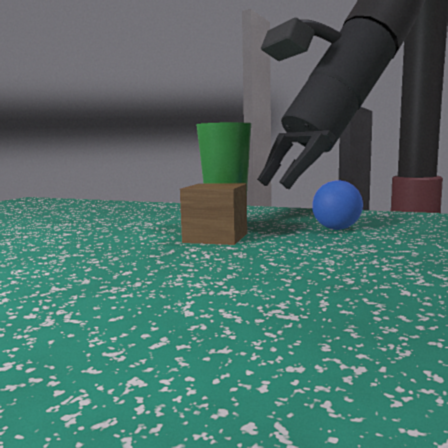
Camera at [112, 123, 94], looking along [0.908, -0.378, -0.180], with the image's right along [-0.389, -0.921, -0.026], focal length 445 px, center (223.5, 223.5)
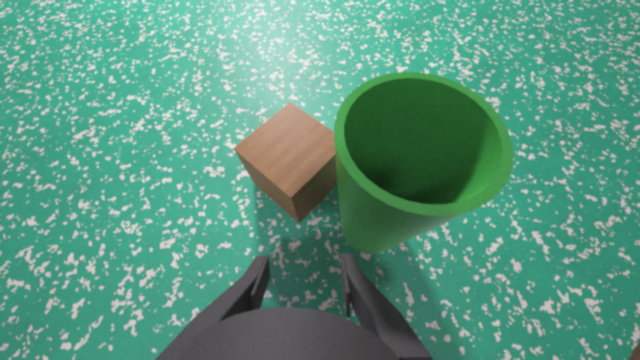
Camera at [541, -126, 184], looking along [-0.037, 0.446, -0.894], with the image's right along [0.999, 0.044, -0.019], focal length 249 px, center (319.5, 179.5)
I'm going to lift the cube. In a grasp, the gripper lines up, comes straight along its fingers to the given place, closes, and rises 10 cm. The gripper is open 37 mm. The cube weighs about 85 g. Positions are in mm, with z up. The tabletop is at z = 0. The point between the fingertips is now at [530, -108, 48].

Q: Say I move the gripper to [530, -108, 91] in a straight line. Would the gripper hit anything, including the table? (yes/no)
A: no
